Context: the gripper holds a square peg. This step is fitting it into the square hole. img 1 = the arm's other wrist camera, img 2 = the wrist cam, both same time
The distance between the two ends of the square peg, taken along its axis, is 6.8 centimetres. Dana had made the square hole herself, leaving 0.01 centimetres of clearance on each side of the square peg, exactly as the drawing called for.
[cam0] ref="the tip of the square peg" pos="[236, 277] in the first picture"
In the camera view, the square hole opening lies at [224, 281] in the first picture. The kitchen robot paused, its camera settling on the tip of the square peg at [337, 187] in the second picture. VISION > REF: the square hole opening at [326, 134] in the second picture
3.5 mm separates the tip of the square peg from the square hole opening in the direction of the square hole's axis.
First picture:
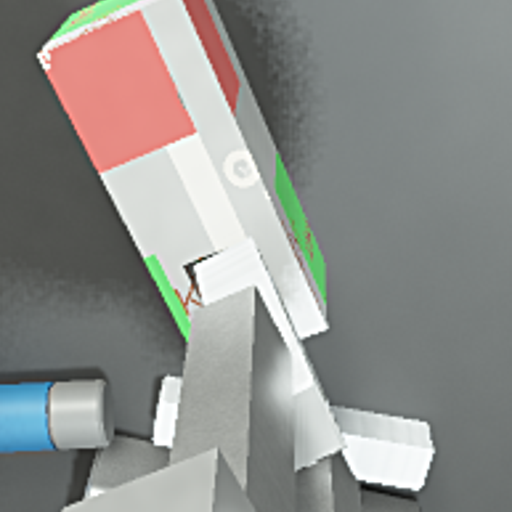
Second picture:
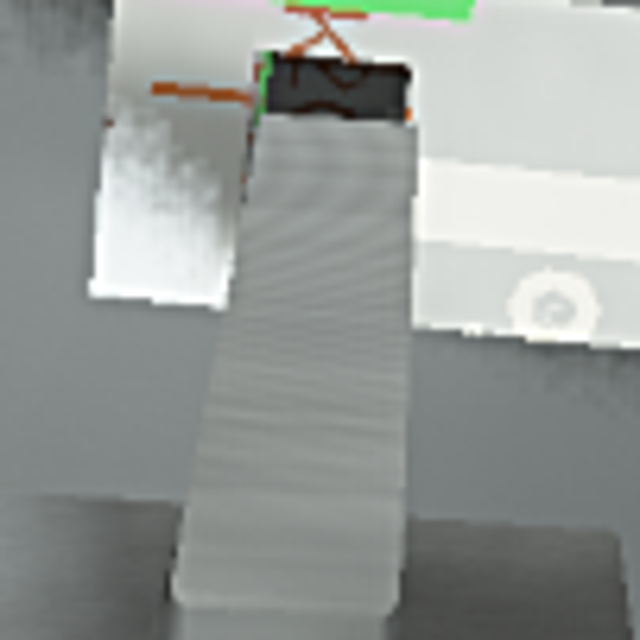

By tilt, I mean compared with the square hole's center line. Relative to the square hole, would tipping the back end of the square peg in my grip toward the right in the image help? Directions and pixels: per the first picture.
No
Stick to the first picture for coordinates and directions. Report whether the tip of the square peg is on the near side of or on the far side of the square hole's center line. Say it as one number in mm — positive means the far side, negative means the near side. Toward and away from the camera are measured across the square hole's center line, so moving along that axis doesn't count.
-3
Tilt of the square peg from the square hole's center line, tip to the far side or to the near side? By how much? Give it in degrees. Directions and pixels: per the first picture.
Far side, 7°
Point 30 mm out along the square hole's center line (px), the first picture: [214, 352]
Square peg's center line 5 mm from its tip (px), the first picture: [239, 285]
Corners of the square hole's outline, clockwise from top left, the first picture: [182, 265], [240, 242], [265, 297], [209, 318]
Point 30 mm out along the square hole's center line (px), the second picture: [301, 224]
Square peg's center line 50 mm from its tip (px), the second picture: [299, 520]
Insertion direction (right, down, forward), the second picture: [0.00, -0.24, 0.97]
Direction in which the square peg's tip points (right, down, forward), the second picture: [0.00, -0.42, 0.91]
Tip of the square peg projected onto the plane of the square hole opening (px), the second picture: [339, 177]
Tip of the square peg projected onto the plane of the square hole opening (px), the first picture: [237, 269]
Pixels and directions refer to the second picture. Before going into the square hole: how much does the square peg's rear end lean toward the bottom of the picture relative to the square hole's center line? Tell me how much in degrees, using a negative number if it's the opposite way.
11
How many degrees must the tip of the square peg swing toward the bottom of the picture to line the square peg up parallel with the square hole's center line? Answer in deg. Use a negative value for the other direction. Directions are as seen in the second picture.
11
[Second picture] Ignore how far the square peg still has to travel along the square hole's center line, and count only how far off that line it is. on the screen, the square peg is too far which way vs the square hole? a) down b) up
a
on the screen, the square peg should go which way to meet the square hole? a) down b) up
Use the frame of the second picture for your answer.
b
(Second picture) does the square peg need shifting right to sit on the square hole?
no
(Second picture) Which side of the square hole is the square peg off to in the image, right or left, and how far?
Right, 1 mm
